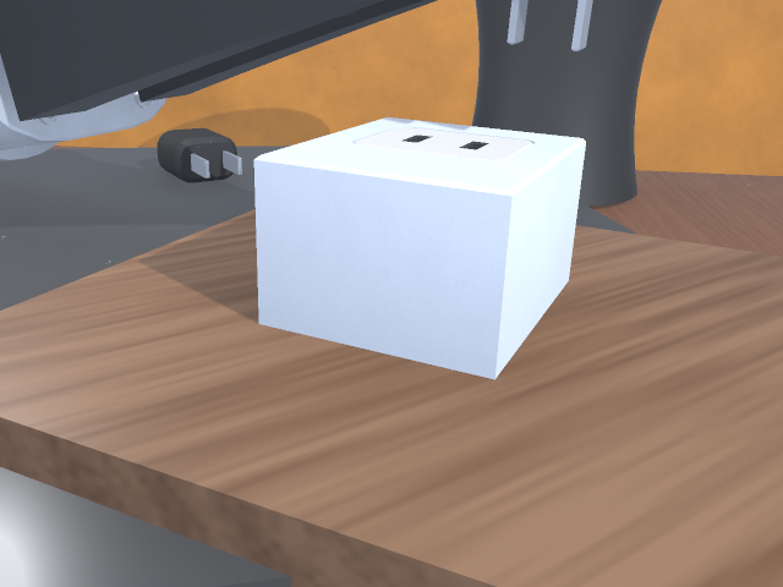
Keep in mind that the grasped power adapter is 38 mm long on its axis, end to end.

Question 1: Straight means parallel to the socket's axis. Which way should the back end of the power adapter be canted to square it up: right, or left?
It should be canted left.
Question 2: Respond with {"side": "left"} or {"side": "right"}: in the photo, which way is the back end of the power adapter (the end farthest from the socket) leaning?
{"side": "right"}
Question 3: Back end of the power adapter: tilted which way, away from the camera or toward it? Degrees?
Toward the camera, 3°
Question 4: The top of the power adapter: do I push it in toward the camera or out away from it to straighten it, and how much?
Out away from the camera, 3 degrees
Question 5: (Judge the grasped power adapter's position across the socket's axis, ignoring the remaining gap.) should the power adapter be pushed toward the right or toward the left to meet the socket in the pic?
toward the left
